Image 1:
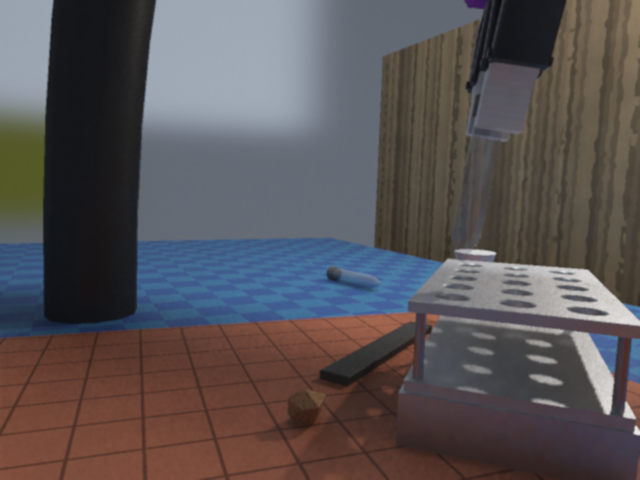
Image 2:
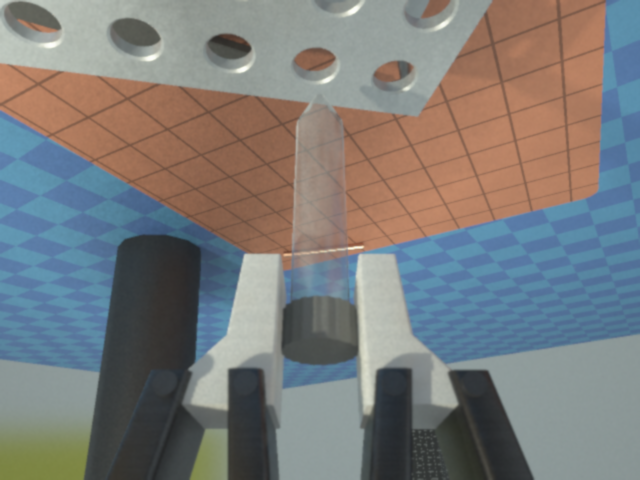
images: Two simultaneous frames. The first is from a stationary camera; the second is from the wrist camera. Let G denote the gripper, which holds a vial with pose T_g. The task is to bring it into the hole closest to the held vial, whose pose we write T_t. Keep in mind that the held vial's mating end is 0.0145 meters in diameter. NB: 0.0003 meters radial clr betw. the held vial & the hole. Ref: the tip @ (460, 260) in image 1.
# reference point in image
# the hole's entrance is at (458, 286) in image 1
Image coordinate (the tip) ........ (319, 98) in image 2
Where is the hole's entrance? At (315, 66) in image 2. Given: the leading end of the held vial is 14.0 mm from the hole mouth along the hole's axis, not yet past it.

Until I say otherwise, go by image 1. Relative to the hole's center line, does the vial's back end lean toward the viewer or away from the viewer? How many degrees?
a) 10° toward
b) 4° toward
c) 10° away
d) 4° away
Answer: d
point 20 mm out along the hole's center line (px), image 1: (460, 249)
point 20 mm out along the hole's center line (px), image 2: (318, 113)
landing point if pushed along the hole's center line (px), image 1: (459, 286)

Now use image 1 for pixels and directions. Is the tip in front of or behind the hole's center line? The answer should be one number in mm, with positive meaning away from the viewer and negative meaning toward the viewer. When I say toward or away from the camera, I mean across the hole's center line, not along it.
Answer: -0.8

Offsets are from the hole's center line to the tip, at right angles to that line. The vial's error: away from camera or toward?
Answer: Toward the camera.
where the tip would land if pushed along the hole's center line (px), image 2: (317, 66)
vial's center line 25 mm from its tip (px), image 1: (470, 214)
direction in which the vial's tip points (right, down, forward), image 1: [-0.18, 0.98, 0.07]
